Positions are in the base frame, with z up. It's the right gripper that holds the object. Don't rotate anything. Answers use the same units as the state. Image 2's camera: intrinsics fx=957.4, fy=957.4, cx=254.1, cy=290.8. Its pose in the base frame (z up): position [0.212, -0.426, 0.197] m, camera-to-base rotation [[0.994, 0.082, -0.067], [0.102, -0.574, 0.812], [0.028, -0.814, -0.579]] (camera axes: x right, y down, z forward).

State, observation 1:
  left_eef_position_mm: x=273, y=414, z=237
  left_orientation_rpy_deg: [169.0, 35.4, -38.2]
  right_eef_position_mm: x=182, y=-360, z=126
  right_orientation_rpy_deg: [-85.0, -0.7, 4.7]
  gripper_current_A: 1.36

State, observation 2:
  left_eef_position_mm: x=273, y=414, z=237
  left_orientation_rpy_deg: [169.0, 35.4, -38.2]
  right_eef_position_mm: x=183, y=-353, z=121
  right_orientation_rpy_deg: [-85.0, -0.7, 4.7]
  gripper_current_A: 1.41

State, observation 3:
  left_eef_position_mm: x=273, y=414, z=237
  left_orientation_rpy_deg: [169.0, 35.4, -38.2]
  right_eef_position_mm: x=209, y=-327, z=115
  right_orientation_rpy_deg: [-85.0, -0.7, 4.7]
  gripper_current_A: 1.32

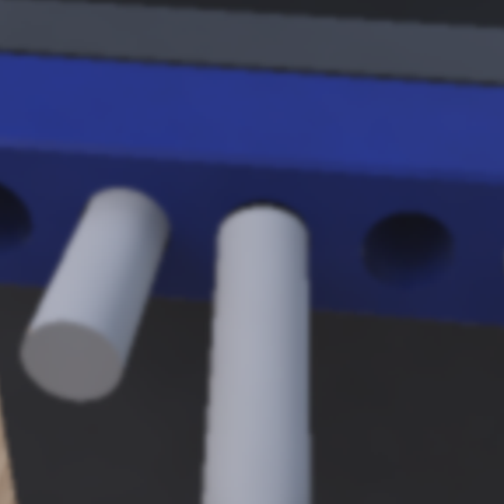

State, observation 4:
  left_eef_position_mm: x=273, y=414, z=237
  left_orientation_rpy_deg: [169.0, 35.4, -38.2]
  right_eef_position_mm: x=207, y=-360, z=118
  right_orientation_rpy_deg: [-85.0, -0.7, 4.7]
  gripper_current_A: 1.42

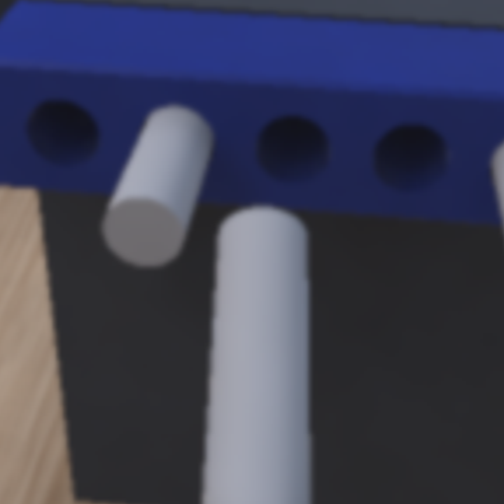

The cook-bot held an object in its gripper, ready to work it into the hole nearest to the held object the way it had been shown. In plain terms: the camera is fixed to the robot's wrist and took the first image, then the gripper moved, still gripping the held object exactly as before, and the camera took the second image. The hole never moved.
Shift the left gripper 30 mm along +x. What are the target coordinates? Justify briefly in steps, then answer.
Now at x=273, y=414, z=237
Move by x=30, y=0, z=0
x: 273 + 30 = 303
y: 414 + 0 = 414
z: 237 + 0 = 237
=> x=303, y=414, z=237
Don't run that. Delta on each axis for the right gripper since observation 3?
x=-2, y=-33, z=3
